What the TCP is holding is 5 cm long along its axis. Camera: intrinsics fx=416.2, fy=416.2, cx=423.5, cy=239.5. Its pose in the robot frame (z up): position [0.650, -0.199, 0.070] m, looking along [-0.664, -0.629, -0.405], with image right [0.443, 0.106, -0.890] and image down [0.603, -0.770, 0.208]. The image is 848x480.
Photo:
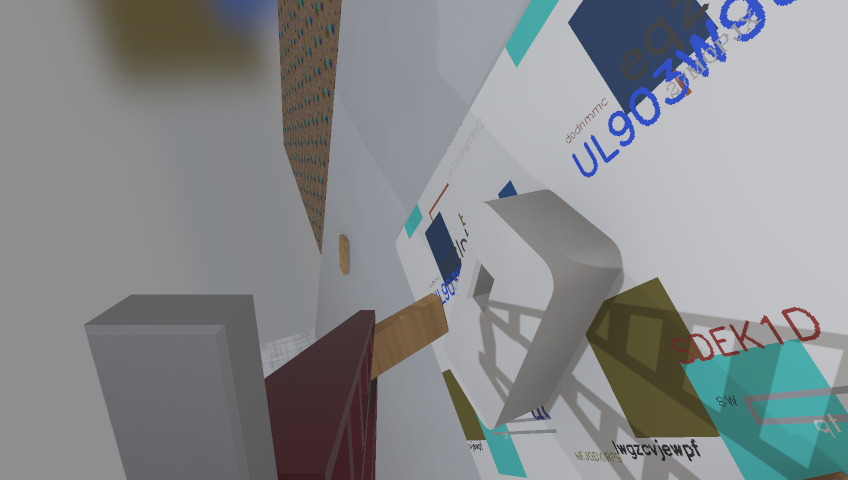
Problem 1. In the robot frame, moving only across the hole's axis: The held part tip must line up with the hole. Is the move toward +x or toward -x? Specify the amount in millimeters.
3.0 mm -x
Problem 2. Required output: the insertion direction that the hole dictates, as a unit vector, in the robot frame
[0.00, 0.00, -1.00]
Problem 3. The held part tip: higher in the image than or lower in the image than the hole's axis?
Lower
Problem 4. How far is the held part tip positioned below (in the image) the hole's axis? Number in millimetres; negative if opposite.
3.6
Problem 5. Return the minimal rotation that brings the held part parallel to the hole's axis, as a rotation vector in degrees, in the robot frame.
[-6, -10, 0]
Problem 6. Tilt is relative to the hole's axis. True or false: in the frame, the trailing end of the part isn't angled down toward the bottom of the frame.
False
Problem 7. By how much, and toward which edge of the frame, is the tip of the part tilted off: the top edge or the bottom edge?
12° toward the top edge
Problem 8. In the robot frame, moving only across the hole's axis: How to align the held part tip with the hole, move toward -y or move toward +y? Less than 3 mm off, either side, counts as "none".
none
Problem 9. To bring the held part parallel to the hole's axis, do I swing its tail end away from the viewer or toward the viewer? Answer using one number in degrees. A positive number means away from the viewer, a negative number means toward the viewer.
1
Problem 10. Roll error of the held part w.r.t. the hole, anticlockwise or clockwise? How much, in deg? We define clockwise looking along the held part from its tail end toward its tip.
22 degrees anticlockwise
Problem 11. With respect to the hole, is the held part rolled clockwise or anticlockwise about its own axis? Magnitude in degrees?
22 degrees anticlockwise
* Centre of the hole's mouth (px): (479,289)
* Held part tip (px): (442,311)
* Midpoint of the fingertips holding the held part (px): (369,345)
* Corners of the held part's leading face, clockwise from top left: (435,294), (441,297), (448,328), (442,324)
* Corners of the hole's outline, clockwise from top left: (478,263), (491,279), (481,314), (469,298)
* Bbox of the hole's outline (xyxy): [469, 263, 491, 314]
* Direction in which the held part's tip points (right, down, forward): [0.81, -0.39, 0.44]
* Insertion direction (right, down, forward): [0.89, -0.21, 0.41]
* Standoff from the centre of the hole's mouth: 17.8 mm
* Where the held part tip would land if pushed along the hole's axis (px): (482,298)
